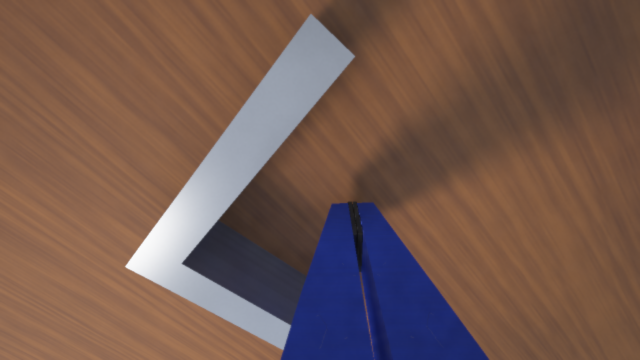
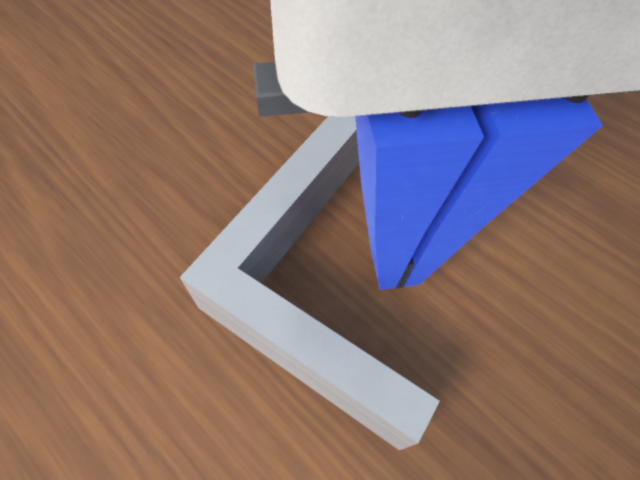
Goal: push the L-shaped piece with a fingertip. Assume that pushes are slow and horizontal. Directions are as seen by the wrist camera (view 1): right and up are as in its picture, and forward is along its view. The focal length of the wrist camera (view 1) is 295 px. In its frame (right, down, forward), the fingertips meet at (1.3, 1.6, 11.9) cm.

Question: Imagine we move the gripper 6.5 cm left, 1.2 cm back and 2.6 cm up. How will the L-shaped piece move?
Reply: It slides, and turns counterclockwise by about 25° (seen from above).

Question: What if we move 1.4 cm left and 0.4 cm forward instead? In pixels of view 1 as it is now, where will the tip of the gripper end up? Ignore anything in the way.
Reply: (316, 217)

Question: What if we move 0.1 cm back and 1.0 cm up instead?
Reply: (352, 195)

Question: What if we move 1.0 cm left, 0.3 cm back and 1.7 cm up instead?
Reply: (327, 177)

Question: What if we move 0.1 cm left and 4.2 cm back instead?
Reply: (364, 240)
